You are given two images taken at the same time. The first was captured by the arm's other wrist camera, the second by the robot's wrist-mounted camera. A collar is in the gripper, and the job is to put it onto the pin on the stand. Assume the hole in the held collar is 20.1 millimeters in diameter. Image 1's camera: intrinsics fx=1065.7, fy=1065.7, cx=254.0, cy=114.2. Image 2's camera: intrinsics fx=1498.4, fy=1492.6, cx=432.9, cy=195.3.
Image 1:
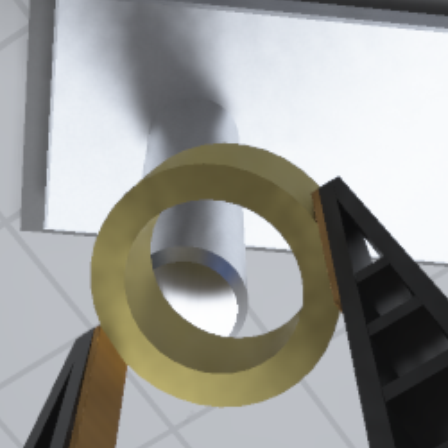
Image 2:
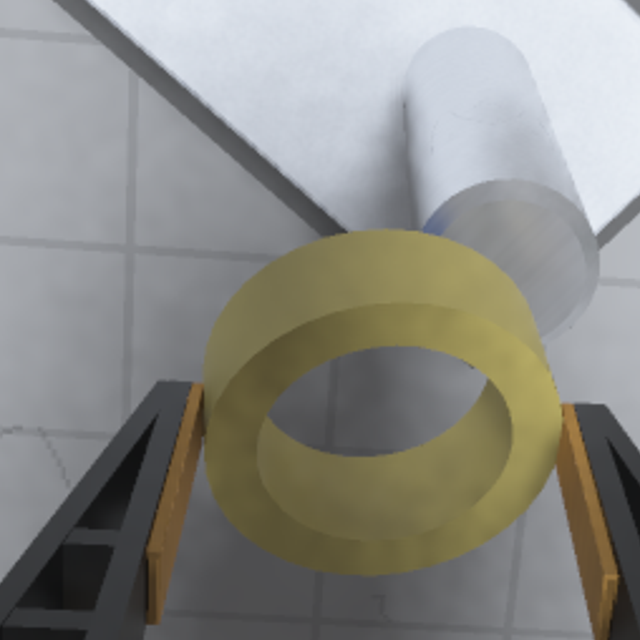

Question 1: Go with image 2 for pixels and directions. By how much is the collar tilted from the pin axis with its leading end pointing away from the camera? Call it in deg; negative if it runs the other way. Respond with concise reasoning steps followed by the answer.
If it were straight, the collar would be seen about 25° from end-on
It's seen about 39° from end-on
Its back end leans 39 - 25 = 14° farther from the camera, so its leading end points closer to the camera
Final answer: -14
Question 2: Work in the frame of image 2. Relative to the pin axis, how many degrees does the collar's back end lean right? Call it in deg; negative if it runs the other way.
5
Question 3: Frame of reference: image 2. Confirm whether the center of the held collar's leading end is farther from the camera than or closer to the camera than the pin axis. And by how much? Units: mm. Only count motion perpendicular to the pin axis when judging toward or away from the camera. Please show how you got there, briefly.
Image 2: leading end at (372, 366), pin at (507, 273)
Image 1: leading end at (232, 257), pin at (183, 309)
Let g be the gap along the axis, d the offset away from image 2's camera, and s the offset to the right in image 2
s ≈ -12.2 mm
In image 2 it looks 5.3 mm out along the axis: 0.38 g + 0.92 d + 0.11 s = 5.3
In image 1 it looks -6.3 mm out along the axis: 0.49 g - 0.59 d + 0.64 s = -6.3
Solving: g = 7.9 mm, d = 4.0 mm
Final answer: farther, 4.0 mm
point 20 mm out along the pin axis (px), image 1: (178, 399)
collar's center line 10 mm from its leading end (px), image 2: (386, 447)
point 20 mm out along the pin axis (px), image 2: (528, 372)
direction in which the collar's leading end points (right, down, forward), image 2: [-0.14, -0.53, 0.84]
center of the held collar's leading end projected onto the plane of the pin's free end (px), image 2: (373, 328)
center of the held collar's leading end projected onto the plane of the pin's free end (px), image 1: (231, 229)
